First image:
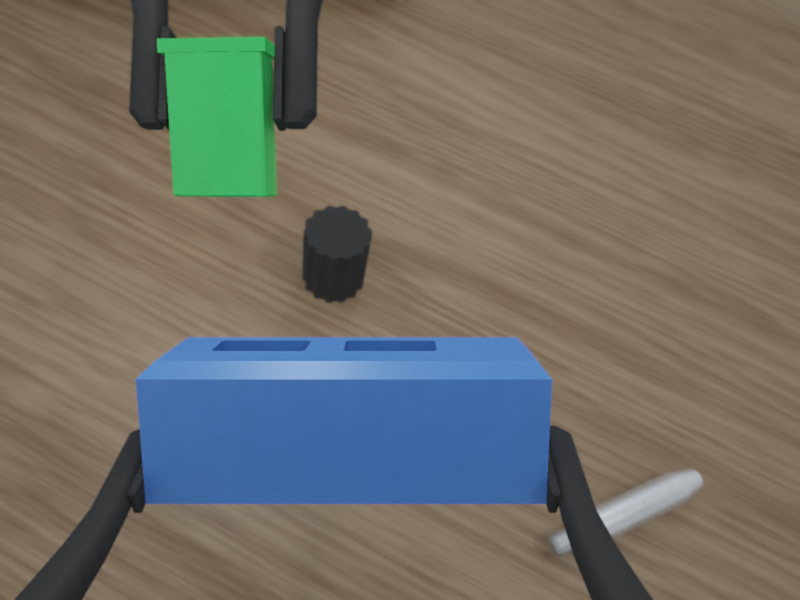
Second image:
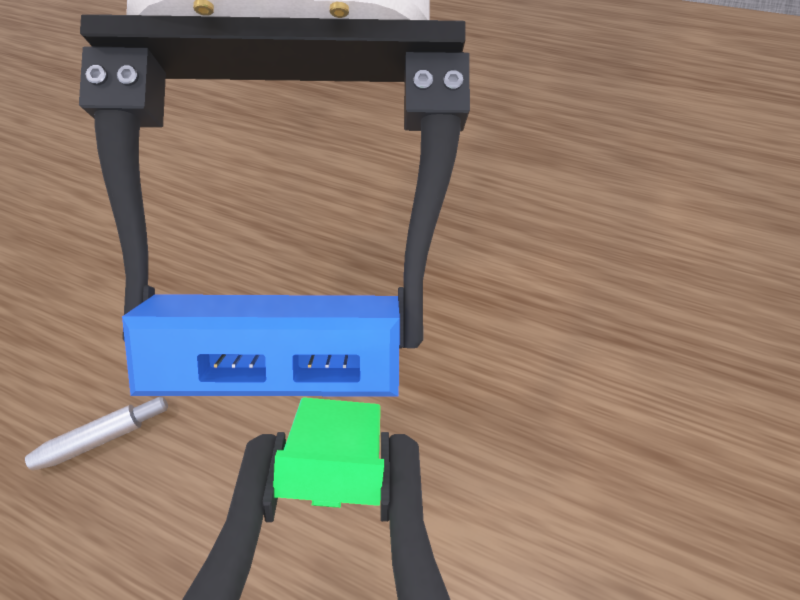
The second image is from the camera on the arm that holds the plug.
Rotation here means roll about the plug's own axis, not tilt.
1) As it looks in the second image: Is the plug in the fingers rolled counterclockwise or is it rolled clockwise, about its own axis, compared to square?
Clockwise

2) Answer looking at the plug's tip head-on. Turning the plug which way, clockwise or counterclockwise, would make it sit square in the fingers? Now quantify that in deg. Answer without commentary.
5 degrees clockwise

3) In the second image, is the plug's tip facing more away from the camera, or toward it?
Away

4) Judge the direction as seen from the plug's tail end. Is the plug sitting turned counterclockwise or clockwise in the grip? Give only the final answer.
Clockwise
